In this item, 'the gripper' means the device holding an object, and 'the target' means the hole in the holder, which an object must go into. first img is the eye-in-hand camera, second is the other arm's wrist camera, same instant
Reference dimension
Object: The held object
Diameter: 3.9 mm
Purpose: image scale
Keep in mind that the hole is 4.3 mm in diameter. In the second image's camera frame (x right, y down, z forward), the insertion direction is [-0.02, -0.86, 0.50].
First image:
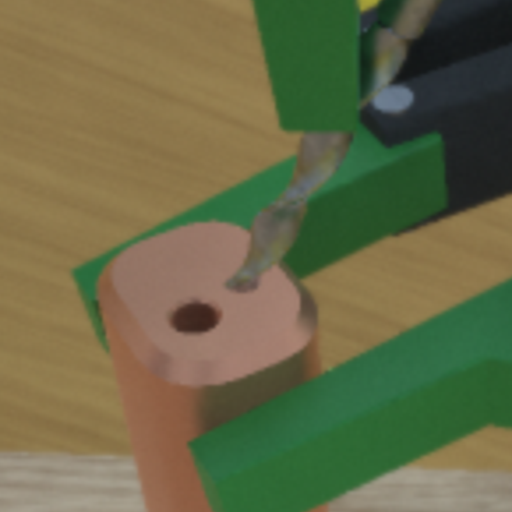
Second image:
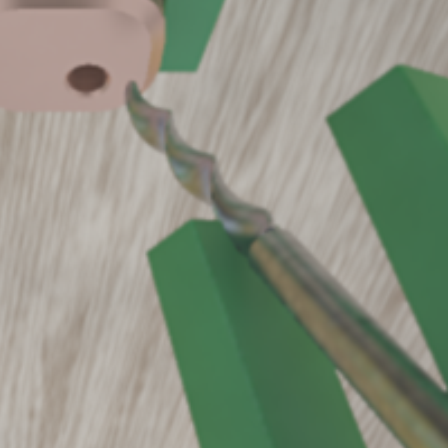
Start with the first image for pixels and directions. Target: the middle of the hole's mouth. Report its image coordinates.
[194, 315]
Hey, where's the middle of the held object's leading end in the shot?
[241, 284]
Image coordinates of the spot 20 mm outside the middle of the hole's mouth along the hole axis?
[167, 135]
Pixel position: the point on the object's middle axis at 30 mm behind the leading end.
[399, 17]
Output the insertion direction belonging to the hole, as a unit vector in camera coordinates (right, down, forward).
[-0.03, 0.64, 0.77]
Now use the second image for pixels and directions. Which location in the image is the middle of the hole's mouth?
[87, 81]
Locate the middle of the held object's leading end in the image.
[132, 97]
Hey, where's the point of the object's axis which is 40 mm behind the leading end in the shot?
[347, 334]
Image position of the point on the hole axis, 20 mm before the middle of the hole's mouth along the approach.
[96, 233]
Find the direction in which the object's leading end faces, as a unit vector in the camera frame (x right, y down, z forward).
[-0.27, -0.57, 0.78]
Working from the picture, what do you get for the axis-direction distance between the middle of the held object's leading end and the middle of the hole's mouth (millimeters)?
5.5 mm
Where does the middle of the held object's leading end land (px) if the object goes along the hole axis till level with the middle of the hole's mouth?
[128, 58]
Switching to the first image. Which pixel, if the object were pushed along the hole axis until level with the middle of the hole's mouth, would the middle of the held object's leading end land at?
[246, 329]
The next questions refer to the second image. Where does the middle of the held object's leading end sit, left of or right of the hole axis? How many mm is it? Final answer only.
right, 4.5 mm
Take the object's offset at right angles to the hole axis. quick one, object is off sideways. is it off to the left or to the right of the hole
to the right
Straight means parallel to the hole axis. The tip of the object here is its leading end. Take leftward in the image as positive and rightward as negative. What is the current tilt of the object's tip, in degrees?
17°
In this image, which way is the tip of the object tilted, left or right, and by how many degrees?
Left, 17 degrees
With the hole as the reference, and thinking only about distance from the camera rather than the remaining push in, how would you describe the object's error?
Closer to the camera than the target
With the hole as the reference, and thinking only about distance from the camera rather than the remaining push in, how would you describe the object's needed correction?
Further from the camera
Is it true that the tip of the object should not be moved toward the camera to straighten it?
No
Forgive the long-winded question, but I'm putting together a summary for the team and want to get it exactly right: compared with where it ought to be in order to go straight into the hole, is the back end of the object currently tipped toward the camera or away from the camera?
Toward
